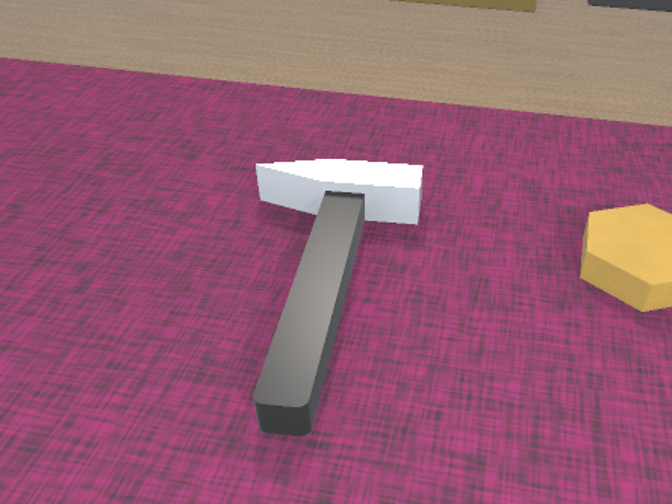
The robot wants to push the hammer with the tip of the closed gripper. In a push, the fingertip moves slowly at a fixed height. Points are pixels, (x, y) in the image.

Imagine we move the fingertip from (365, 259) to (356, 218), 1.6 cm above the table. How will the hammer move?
It slides, and turns clockwise by about 10° (seen from above).
